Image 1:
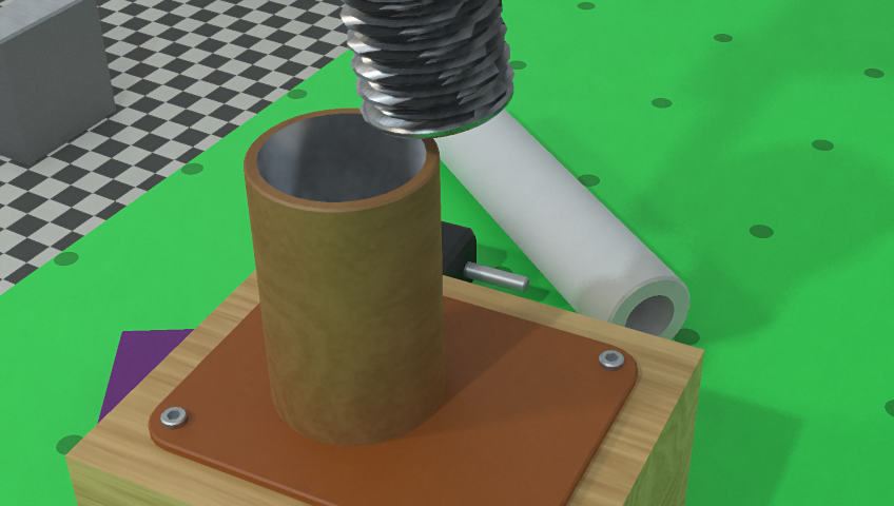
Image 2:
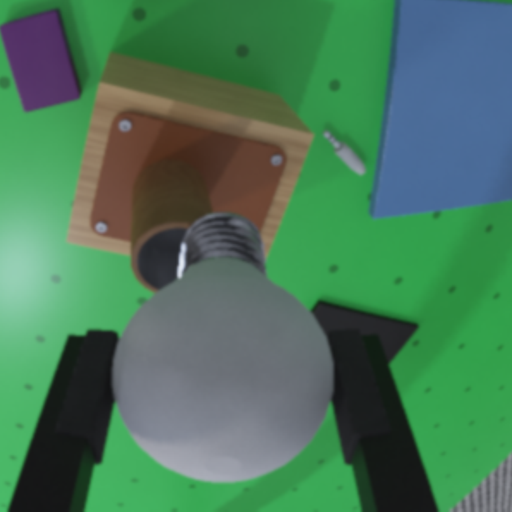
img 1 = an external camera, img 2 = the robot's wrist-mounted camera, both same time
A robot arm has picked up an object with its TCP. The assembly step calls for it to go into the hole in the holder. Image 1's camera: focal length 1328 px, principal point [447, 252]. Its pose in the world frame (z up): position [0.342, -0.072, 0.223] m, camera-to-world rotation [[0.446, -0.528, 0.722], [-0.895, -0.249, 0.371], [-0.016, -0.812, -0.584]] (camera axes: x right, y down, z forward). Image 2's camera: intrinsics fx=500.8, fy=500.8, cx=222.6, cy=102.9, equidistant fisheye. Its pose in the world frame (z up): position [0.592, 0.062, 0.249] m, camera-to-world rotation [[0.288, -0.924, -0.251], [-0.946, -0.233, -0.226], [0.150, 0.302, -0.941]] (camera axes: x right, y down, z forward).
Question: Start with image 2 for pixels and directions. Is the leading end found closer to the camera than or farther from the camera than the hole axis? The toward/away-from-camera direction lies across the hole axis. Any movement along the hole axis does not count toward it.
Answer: closer
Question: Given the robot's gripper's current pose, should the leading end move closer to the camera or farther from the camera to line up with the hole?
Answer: farther
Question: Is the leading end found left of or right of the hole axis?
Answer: right
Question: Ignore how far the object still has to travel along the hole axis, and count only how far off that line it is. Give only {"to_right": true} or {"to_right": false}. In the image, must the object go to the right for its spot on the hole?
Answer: {"to_right": false}
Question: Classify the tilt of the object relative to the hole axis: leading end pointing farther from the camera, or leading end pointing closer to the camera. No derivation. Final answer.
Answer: farther
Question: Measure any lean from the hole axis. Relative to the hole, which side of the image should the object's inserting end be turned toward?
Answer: Left
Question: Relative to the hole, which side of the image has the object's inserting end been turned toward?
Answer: Right
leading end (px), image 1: [439, 102]
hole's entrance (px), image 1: [341, 155]
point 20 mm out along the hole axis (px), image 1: [333, 43]
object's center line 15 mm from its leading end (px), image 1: [423, 19]
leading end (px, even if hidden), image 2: [223, 244]
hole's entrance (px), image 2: [177, 262]
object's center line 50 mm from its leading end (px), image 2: [223, 357]
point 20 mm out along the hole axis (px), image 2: [182, 299]
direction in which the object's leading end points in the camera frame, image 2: [0.00, -0.30, 0.95]
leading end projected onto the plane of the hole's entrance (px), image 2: [220, 235]
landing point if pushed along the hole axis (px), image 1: [439, 131]
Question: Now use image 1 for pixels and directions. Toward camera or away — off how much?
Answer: 6.1 mm away from the camera.
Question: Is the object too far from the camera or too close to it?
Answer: Too far from the camera, by 6.1 mm.
